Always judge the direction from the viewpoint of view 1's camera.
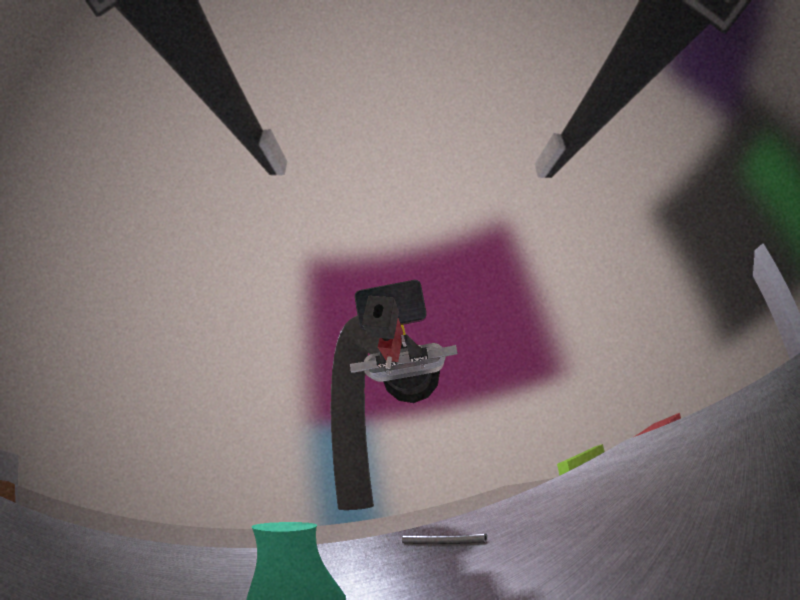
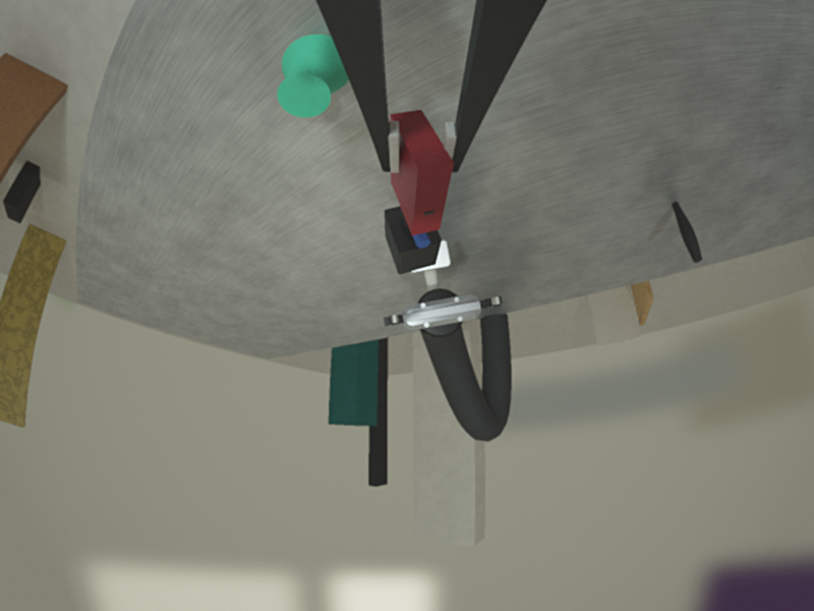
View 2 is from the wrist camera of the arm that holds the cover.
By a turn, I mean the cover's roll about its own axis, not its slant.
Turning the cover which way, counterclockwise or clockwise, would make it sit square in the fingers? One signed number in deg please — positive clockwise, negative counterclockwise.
-18
